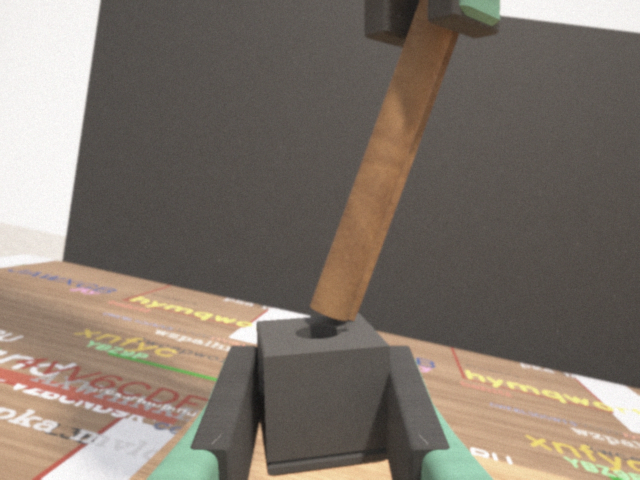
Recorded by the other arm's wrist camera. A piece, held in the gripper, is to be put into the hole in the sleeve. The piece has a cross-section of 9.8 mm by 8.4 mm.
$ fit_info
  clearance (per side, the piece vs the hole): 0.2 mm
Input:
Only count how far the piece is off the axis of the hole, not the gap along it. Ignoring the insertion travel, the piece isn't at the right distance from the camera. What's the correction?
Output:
Bring it closer to the camera.

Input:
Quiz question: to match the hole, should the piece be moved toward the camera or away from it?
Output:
Toward it

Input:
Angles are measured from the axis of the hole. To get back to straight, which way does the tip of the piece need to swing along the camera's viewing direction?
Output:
Away from the camera

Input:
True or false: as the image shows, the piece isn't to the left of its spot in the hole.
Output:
True

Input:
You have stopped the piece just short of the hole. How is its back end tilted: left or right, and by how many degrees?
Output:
Right, 21°

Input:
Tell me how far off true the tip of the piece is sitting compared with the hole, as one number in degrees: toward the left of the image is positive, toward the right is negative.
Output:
21°
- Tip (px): [329, 312]
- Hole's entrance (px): [317, 331]
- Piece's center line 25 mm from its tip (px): [370, 199]
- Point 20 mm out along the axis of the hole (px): [315, 231]
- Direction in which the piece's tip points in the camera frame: [-0.34, 0.94, 0.05]
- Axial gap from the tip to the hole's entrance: 2.2 mm
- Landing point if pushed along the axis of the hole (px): [329, 322]
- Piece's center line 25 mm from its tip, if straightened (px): [327, 192]
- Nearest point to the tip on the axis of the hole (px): [317, 320]
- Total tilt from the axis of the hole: 21°
